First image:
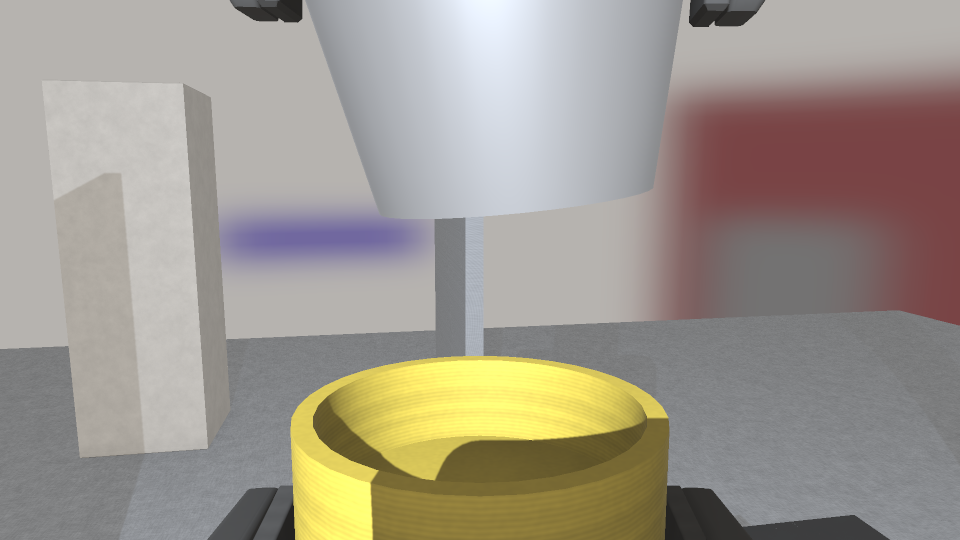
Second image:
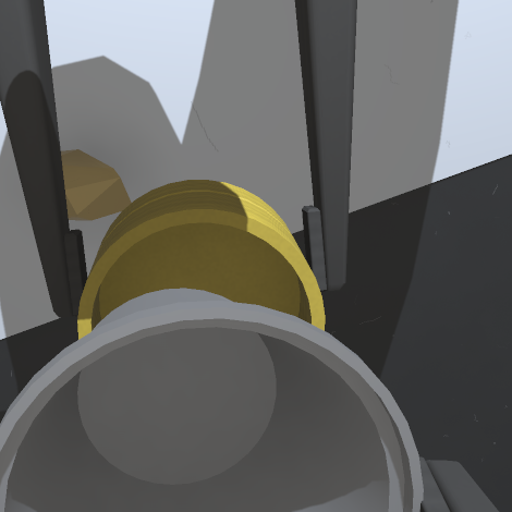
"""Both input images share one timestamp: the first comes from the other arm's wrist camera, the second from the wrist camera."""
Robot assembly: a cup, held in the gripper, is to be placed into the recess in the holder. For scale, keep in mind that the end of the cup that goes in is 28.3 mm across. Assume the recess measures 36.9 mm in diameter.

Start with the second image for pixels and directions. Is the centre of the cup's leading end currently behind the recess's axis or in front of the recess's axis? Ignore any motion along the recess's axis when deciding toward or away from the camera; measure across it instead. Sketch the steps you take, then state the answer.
The second image: leading end at (177, 390), recess at (201, 328)
The first image: leading end at (514, 197), recess at (479, 405)
Let g be the gap along the axis, d the offset away from the second image's camera, and s the offset to the right in the second image
s ≈ -3.8 mm
In the second image it looks 7.9 mm out along the axis: 0.41 g + 0.91 d + 0.04 s = 7.9
In the first image it looks 21.4 mm out along the axis: 0.94 g + 0.35 d + 0.03 s = 21.4
Solving: g = 23.5 mm, d = -1.8 mm
Answer: in front
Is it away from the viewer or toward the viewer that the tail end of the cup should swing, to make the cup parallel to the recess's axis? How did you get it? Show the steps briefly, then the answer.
Leading end at (177, 390)
20 mm back along its center line: (194, 474)
If it were straight, that would be at (176, 487)
The difference has a component of 11.9 px toward the viewer
At about 8.28 px/mm, that's 11.9 / 8.28 = 1.4 mm
Its tail end leans asin(1.4 / 20) = 4° that way, so its leading end points away from the viewer
Answer: away
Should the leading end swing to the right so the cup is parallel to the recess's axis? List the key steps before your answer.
Leading end at (177, 390)
20 mm back along its center line: (194, 474)
If it were straight, that would be at (176, 487)
The difference has a component of 18.6 px to the right
At about 9.59 px/mm, that's 18.6 / 9.59 = 1.9 mm
Its tail end leans asin(1.9 / 20) = 5° that way, so its leading end points to the left
Answer: yes
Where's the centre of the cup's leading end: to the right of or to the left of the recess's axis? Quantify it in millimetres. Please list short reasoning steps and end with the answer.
Leading end at (177, 390), recess at (201, 328)
Gap along the axis ≈ 23.6 mm
Pushed straight in, it lands at (178, 318)
Its miss has a component of 22.6 px to the left
Scale that way ≈ 5.99 px/mm
Offset = 22.6 / 5.99 = 3.8 mm
Answer: left, 3.8 mm
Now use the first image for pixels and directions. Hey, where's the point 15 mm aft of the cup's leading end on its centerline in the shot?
(500, 48)
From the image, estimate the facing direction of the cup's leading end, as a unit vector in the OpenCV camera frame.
[0.10, 0.97, 0.20]
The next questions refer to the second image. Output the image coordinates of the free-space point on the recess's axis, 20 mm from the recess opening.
(205, 389)
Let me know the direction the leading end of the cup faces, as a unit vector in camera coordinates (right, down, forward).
[-0.10, -0.19, 0.98]
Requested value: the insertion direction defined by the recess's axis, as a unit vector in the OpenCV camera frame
[0.00, -0.26, 0.97]
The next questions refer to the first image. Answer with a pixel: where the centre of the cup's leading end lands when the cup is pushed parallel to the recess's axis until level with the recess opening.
(512, 412)
